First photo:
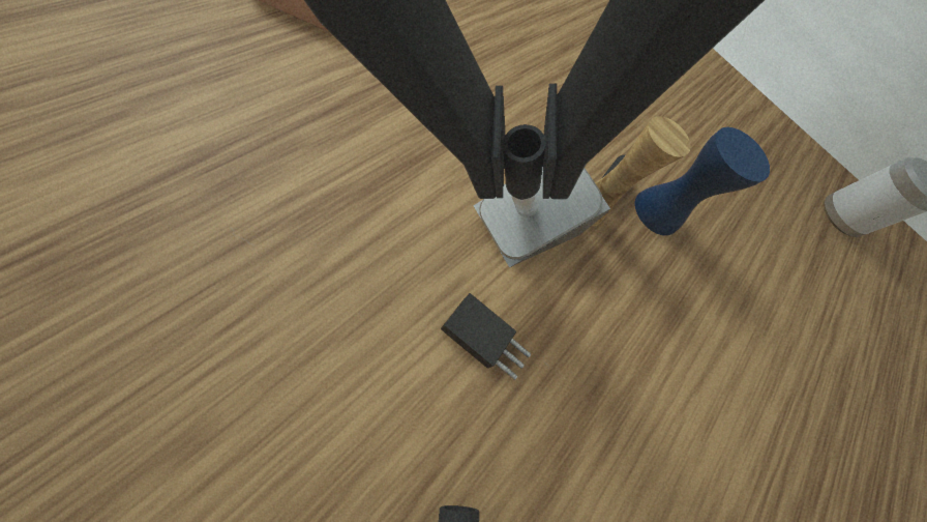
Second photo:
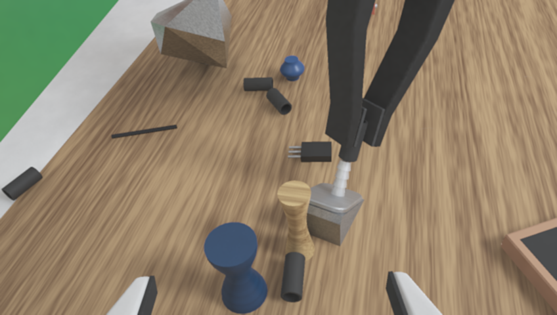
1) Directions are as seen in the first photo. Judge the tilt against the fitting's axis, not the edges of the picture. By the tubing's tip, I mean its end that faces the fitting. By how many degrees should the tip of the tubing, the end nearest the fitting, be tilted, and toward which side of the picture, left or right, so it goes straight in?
7° to the right

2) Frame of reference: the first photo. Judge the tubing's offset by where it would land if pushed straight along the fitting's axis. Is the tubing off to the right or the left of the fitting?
It's off to the right.

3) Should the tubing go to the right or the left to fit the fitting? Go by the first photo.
It should go to the left.

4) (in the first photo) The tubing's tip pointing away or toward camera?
toward

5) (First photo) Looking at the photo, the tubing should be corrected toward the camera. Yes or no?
Yes
